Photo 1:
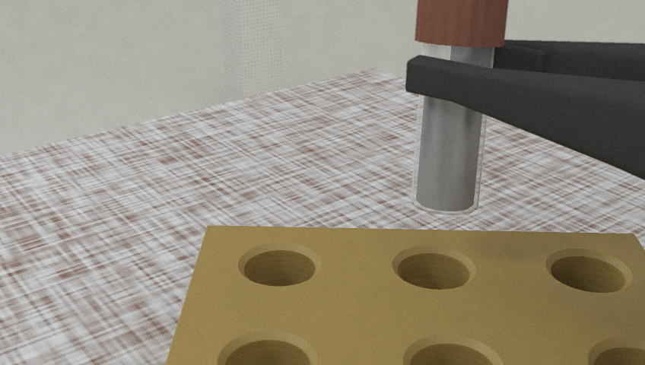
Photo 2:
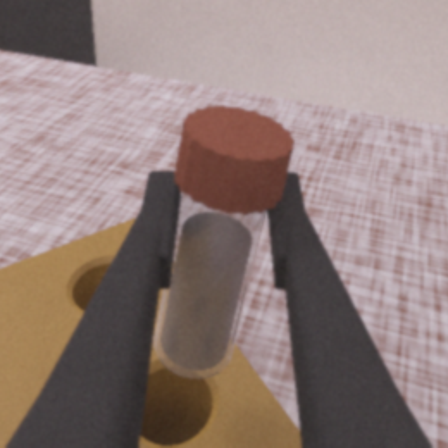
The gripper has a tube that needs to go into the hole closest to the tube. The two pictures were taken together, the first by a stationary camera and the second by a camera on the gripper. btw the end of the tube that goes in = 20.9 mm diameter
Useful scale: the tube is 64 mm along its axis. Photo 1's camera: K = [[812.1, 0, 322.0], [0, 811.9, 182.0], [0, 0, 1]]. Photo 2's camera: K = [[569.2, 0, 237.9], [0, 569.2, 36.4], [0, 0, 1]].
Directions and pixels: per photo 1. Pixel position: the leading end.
(444, 206)
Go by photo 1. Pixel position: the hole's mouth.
(433, 266)
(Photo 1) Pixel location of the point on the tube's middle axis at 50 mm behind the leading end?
(458, 44)
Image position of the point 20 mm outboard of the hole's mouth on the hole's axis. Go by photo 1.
(438, 210)
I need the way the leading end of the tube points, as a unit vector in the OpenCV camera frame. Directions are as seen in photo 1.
[-0.05, 0.96, 0.26]
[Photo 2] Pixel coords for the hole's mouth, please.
(171, 399)
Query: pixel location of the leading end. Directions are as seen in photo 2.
(193, 346)
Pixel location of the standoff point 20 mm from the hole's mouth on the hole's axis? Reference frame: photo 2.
(169, 345)
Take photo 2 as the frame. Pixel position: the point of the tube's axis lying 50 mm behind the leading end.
(228, 183)
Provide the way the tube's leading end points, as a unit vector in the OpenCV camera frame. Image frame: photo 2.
[-0.19, 0.94, 0.29]
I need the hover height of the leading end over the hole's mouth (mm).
19 mm
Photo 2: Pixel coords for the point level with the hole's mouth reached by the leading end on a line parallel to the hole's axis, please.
(193, 395)
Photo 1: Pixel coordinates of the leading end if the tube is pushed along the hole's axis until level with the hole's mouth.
(439, 257)
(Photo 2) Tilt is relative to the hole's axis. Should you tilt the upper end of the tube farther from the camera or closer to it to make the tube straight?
closer
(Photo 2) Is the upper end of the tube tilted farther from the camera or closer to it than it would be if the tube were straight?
farther
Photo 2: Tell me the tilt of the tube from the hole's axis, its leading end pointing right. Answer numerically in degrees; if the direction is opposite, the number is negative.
-10
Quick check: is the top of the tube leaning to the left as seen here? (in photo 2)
No.
